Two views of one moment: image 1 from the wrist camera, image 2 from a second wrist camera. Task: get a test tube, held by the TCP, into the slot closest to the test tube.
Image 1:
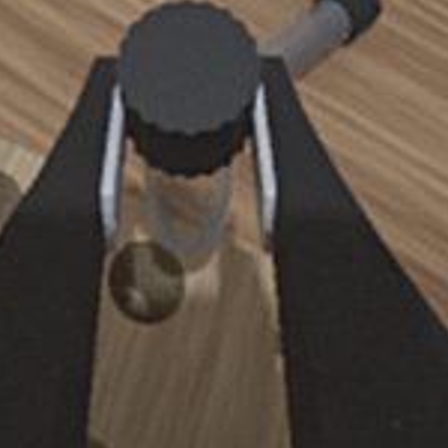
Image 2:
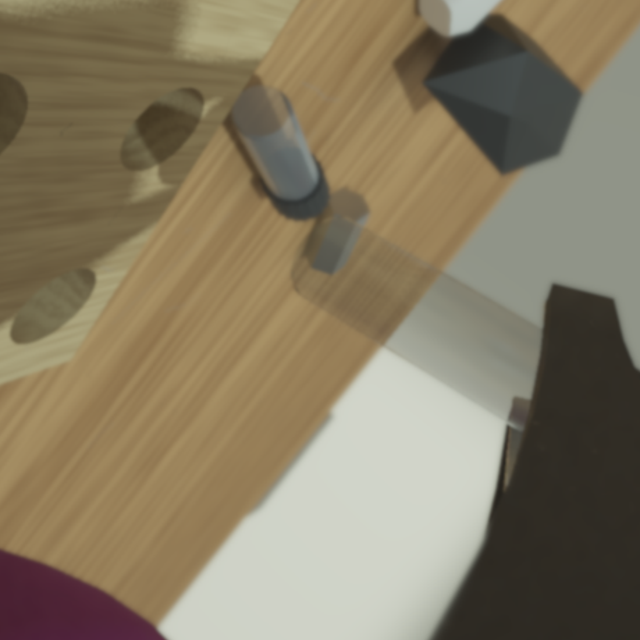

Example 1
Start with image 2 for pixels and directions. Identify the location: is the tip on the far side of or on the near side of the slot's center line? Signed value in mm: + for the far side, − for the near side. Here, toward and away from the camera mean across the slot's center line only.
0.0

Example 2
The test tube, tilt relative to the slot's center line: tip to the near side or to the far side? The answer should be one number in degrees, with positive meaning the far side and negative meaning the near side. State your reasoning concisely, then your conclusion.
If it were straight, the test tube would be seen about 75° from end-on
It's seen about 59° from end-on
Its rear end leans 75 - 59 = 16° to the near side, so its tip points to the far side
Answer: 16

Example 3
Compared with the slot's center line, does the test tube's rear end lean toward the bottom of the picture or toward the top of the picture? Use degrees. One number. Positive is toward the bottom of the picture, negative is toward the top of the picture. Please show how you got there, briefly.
Tip at (320, 254)
30 mm back along its center line: (503, 362)
If it were straight, that would be at (491, 397)
The difference has a component of 32.3 px toward the top of the picture
At about 7.8 px/mm, that's 32.3 / 7.8 = 4.1 mm
Its rear end leans asin(4.1 / 30) = 8° that way, so its tip points toward the bottom of the picture
Answer: -8
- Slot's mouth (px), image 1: (146, 280)
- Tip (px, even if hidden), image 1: (188, 215)
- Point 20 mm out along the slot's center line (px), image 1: (178, 236)
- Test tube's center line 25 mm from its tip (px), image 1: (188, 156)
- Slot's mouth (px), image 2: (163, 129)
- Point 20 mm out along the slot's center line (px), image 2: (275, 223)
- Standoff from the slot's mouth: 27.3 mm
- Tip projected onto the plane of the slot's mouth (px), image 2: (167, 126)
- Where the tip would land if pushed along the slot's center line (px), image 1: (144, 277)
